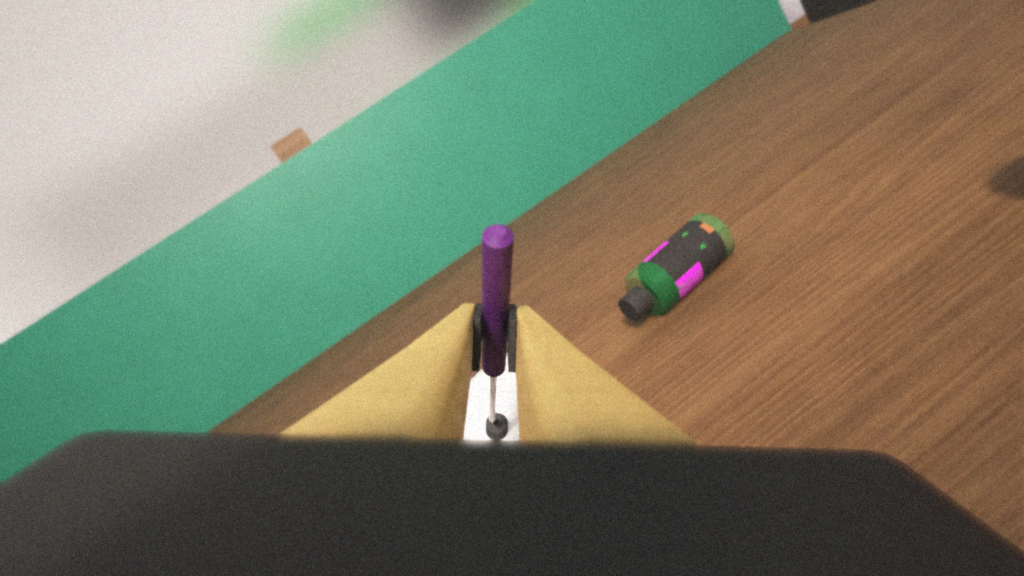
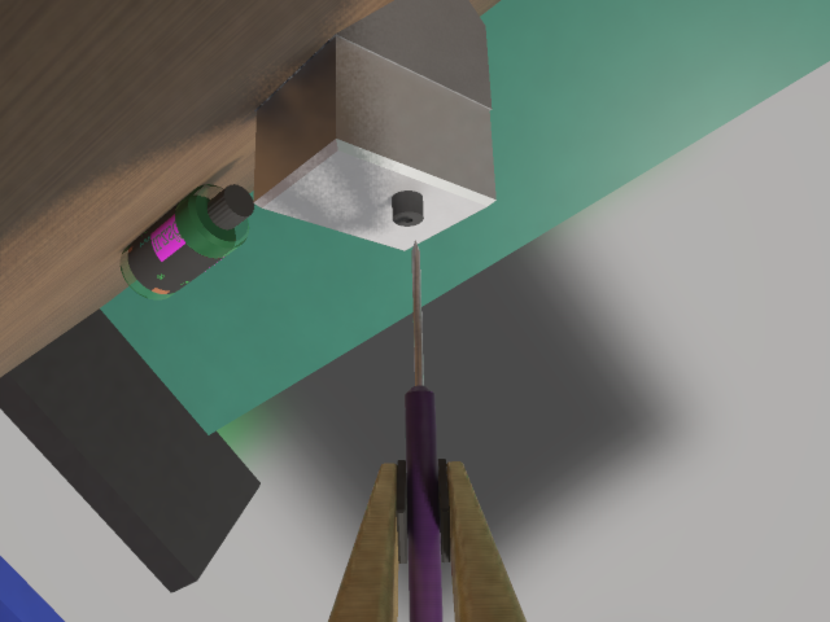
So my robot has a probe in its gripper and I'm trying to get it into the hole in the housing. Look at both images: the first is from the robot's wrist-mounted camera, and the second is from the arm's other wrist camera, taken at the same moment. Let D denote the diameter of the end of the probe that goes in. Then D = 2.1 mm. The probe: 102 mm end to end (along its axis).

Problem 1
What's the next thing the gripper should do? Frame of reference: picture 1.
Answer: Tilt the probe's tail end 2 degrees away from the camera, pivoting on its leading end. Shift the probe 1.7 mm right and 3.9 mm away from the camera. Then push it straight in.
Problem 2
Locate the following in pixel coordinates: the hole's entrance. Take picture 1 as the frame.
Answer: [496, 422]
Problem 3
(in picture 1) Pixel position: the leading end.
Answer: [492, 422]
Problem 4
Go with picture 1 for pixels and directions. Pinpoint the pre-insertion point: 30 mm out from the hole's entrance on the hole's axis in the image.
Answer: [498, 380]
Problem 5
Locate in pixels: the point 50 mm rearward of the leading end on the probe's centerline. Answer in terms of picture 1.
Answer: [494, 349]
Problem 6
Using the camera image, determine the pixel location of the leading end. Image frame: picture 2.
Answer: [415, 240]
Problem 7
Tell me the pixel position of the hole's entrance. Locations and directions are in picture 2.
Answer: [408, 220]
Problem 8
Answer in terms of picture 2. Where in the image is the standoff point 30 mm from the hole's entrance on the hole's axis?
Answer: [411, 330]
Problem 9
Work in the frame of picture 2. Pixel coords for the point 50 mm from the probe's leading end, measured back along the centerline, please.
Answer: [421, 437]
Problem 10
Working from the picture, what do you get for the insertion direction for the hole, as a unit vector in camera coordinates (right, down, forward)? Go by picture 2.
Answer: [-0.03, -0.95, 0.32]
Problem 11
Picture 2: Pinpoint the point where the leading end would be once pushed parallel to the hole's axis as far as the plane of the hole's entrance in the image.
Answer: [414, 213]
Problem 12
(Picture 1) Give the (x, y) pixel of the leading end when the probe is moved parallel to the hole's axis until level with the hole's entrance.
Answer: [491, 432]
